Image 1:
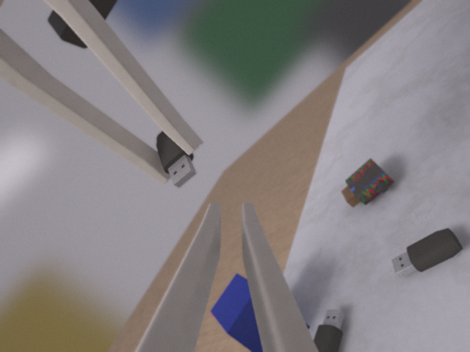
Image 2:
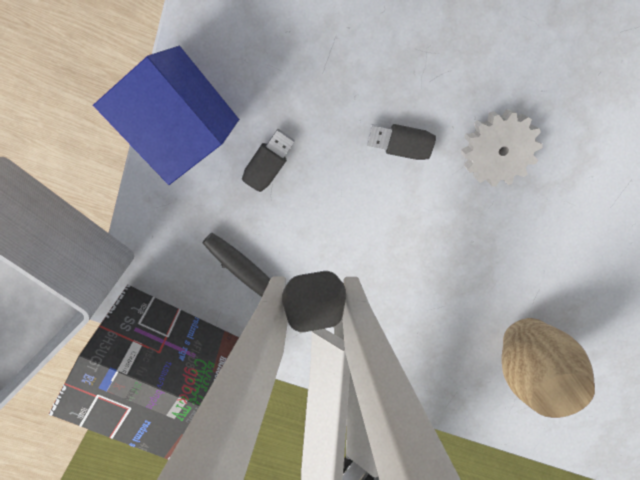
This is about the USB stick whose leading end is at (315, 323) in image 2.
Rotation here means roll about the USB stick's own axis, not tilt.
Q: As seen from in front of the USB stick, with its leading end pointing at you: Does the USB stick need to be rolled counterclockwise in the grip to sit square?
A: yes
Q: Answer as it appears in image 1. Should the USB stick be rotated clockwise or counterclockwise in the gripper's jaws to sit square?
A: counterclockwise
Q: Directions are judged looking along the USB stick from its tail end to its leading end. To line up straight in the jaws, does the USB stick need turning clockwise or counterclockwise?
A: clockwise
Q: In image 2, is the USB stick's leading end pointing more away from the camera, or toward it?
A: away
